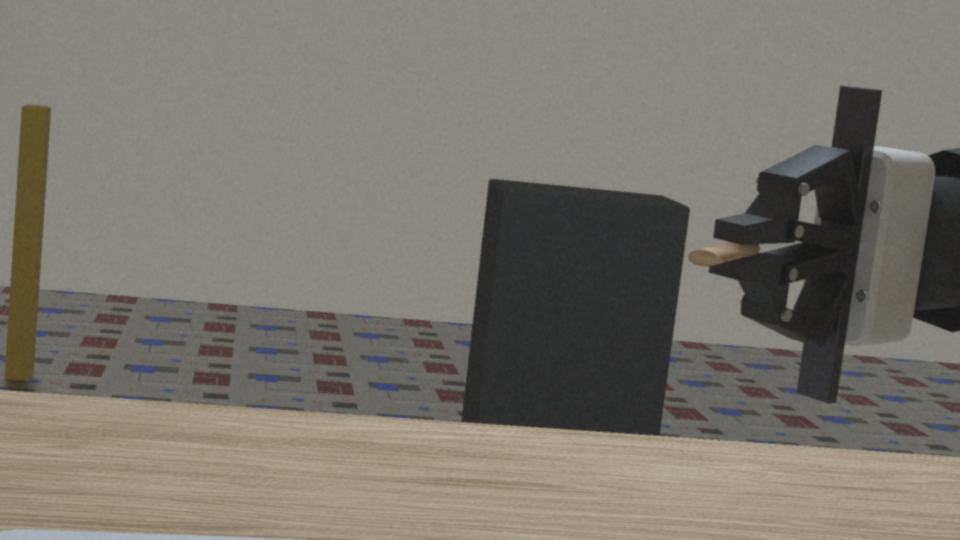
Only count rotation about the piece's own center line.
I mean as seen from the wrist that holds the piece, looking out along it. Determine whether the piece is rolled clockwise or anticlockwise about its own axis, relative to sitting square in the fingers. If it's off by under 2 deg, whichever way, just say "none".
Clockwise

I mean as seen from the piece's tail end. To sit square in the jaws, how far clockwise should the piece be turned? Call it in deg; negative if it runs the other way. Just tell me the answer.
-4.4

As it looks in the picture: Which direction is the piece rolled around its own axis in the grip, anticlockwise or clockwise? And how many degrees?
4.4 deg anticlockwise

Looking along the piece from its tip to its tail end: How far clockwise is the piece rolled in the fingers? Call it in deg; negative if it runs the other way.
-4.4
